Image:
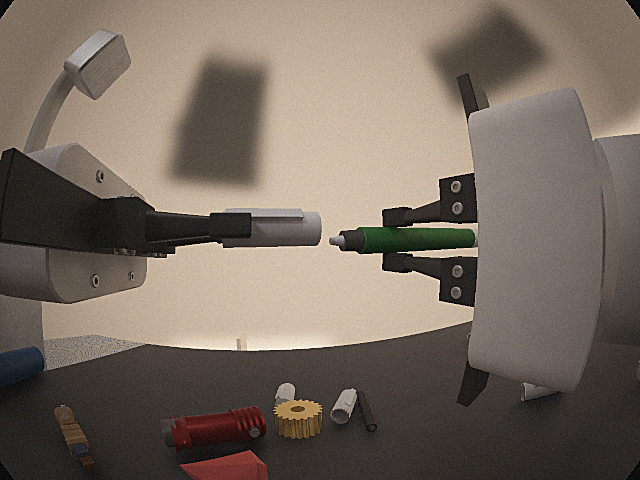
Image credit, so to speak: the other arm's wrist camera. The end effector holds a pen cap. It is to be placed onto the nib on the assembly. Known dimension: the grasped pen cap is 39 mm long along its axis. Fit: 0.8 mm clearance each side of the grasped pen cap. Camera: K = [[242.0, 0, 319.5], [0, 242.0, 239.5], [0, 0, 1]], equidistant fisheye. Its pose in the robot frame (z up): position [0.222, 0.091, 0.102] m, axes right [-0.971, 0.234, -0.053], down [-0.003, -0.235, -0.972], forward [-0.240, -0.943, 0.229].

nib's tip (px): [330, 241]
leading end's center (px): [316, 228]
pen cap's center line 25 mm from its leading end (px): [257, 229]
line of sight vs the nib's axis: 68.2°
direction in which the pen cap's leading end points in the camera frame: [0.94, -0.02, 0.33]
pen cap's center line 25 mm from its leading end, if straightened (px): [257, 229]
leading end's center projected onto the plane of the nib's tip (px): [333, 228]
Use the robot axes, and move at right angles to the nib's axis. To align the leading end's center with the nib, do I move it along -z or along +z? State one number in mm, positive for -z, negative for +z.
5
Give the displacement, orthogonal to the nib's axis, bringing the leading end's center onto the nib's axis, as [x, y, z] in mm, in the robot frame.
[0.2, -4.7, -4.6]
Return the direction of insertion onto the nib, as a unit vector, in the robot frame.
[-1.00, -0.09, 0.04]
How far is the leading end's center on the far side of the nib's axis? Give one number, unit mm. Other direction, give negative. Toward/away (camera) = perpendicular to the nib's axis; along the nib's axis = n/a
-3
